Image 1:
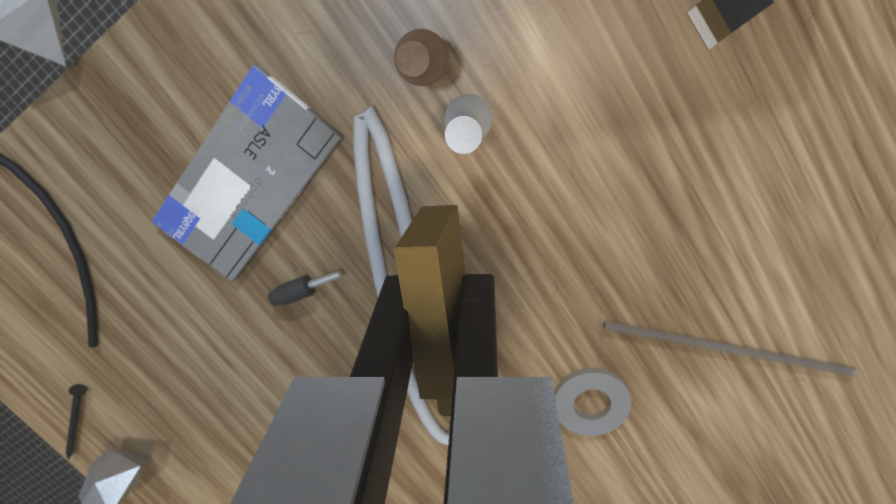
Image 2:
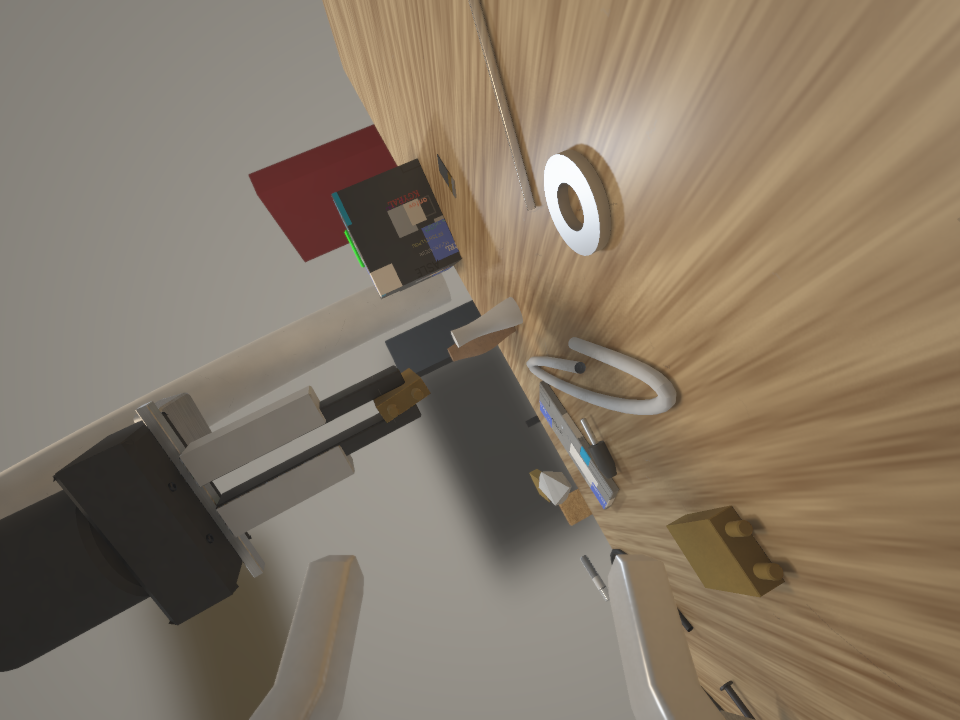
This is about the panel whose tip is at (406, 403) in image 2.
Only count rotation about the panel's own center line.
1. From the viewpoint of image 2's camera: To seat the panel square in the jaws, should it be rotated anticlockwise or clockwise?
Clockwise
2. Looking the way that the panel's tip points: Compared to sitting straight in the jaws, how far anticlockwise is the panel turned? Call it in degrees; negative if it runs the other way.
-7
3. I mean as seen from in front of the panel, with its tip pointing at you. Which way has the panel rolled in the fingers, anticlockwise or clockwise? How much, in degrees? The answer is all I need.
7° anticlockwise
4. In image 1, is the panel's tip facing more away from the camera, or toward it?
Away
